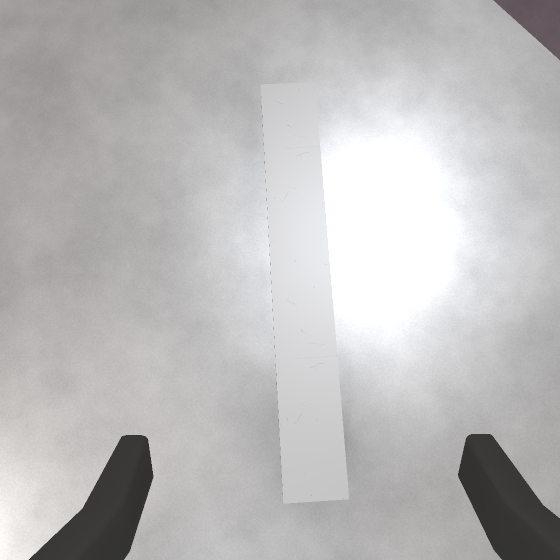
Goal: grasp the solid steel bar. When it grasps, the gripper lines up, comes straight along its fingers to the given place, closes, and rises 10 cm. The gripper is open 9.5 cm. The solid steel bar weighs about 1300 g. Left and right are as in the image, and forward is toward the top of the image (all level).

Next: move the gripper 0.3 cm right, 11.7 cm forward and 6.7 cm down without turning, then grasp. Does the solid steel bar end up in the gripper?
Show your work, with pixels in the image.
Open fingertips: (206, 187) and (393, 188)
Their height above the table: 3.6 cm
Way in: clear.
Between the pads: nothing. They close 0.8 cm short of it.
Answer: No
